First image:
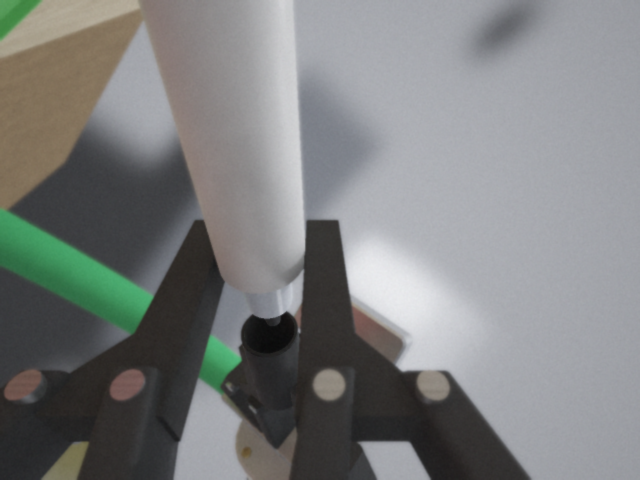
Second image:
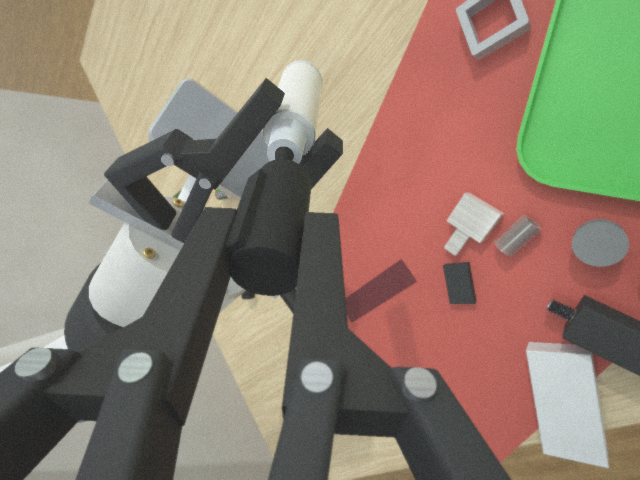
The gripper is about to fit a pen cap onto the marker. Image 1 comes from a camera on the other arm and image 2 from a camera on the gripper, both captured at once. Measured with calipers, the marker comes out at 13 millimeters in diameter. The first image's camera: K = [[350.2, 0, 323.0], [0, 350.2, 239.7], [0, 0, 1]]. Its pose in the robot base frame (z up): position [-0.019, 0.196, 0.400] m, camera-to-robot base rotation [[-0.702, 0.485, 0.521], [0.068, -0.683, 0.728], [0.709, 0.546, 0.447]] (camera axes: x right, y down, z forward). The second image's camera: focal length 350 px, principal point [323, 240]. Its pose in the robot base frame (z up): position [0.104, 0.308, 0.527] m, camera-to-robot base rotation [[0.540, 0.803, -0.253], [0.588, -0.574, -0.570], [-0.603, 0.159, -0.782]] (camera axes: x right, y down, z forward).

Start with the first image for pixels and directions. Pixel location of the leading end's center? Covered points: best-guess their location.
[269, 330]
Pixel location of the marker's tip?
[273, 320]
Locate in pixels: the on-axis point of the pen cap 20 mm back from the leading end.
[275, 364]
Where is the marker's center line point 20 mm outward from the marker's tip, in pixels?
[279, 356]
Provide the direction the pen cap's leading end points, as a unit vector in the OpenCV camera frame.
[0.00, -0.73, -0.68]
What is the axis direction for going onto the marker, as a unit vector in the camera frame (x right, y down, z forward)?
[0.00, -0.73, -0.68]
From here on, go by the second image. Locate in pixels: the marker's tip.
[280, 169]
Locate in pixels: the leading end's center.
[284, 182]
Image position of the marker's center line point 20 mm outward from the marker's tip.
[271, 208]
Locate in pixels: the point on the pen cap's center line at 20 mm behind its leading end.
[275, 225]
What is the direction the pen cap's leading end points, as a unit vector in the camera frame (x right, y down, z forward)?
[0.04, -0.68, 0.73]
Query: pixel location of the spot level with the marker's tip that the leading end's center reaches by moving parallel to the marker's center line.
[287, 171]
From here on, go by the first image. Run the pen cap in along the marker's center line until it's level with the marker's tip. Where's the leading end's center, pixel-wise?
[267, 317]
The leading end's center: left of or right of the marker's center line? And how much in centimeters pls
0.15 cm left
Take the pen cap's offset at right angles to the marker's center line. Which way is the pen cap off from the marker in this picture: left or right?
left
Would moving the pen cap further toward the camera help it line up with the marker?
Yes
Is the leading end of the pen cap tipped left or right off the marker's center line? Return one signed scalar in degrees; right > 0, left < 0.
0
